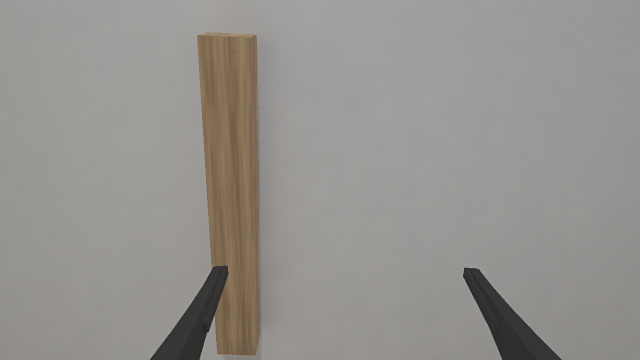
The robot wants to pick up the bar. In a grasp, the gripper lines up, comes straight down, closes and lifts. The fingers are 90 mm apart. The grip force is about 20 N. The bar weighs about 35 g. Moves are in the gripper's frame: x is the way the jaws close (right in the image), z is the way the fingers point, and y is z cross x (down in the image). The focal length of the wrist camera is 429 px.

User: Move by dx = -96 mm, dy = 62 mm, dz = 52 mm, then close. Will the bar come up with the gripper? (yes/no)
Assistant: no
